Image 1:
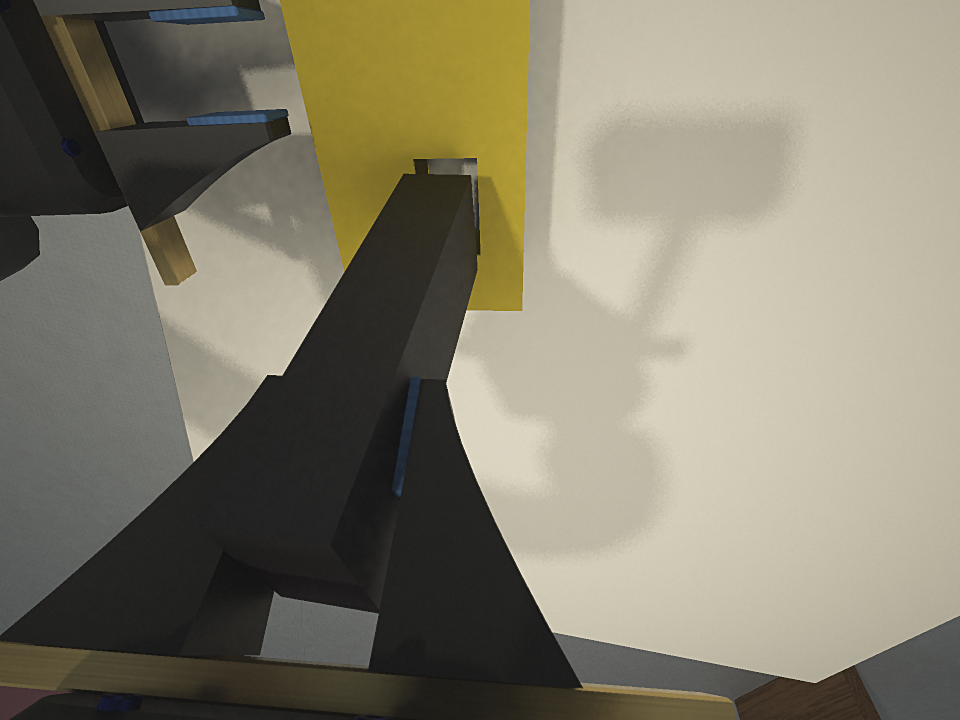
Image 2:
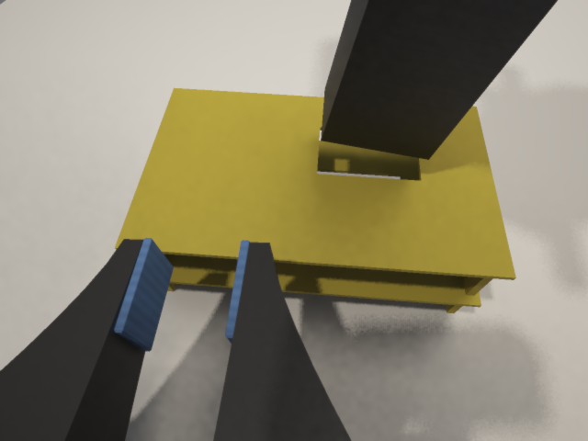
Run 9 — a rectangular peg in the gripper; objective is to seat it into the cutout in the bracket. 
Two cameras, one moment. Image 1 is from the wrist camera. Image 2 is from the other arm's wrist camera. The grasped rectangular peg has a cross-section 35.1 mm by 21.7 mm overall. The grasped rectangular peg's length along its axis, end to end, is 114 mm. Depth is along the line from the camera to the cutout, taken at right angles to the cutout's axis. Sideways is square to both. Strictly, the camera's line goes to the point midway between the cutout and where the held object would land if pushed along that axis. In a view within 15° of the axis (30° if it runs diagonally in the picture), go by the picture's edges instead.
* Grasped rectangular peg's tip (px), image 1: (443, 224)
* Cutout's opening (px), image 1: (448, 210)
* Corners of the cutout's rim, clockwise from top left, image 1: (412, 159), (477, 158), (480, 255), (424, 255)
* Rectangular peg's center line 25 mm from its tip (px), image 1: (425, 268)
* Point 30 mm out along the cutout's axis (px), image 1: (435, 244)
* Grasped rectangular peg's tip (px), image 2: (375, 123)
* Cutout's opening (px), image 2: (368, 152)
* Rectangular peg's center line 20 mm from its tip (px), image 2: (400, 75)
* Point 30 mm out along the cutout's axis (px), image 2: (385, 82)
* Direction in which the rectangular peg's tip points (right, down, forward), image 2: [-0.16, 0.42, 0.89]
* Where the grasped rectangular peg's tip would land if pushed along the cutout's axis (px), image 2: (368, 152)
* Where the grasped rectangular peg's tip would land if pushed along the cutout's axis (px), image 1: (448, 210)

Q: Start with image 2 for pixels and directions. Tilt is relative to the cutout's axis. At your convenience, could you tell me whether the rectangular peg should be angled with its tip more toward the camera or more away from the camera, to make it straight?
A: Toward

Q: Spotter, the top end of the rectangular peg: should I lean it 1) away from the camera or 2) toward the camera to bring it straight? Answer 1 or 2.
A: 1

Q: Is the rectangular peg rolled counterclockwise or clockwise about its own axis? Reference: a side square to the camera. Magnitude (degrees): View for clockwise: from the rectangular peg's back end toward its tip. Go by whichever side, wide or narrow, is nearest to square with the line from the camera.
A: 21° counterclockwise
